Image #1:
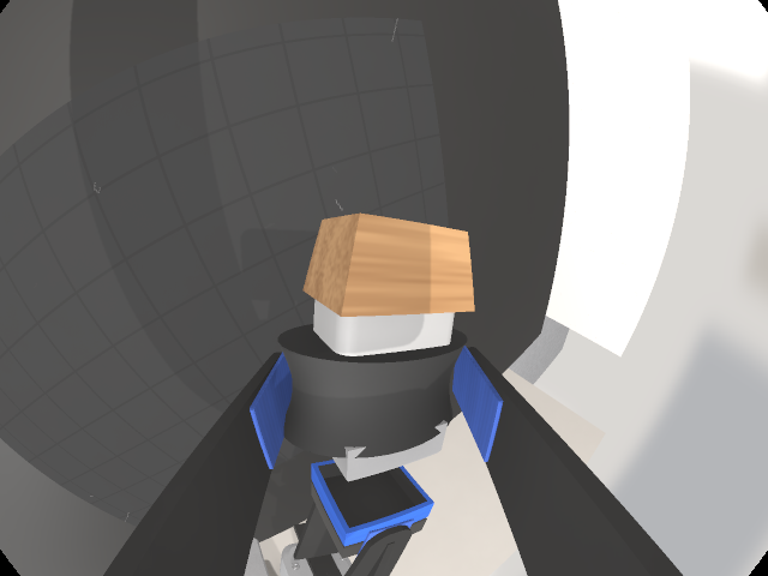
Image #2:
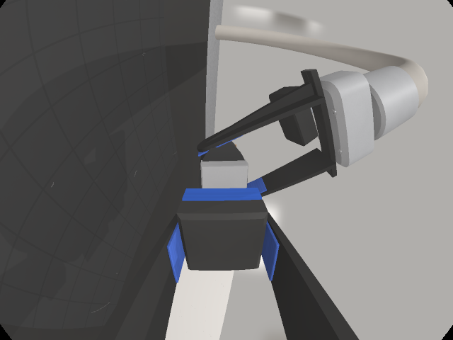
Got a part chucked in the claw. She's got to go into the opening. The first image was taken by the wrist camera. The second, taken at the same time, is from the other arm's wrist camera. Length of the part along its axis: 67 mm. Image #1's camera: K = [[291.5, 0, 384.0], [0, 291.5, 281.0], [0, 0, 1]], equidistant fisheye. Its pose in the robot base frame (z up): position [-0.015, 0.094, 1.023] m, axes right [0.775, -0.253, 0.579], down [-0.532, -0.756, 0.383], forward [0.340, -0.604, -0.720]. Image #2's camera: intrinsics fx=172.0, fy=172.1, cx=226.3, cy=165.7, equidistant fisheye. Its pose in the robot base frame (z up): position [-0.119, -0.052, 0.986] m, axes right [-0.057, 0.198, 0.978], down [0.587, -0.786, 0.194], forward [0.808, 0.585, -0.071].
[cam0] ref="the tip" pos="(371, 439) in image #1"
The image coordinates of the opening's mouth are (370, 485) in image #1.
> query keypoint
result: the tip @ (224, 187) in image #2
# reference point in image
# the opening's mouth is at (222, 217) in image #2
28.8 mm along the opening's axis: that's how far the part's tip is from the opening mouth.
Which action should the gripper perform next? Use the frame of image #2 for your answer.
Swing the part's tail end 5° right, pivoting on its tip. Move the part 2.2 mm left and 4.6 mm away from the camera. Then push it straight in.

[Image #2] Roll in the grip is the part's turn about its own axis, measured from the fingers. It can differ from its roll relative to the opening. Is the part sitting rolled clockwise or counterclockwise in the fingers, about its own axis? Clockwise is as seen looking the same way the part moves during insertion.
Counterclockwise
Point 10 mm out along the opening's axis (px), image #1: (374, 469)
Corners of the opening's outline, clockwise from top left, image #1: (317, 466), (386, 451), (427, 501), (349, 528)
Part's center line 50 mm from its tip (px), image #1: (386, 288)
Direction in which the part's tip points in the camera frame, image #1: [-0.09, 0.99, 0.11]
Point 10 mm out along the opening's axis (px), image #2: (222, 207)
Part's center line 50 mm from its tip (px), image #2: (219, 163)
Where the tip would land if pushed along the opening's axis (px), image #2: (226, 210)
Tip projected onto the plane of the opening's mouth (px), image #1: (362, 492)
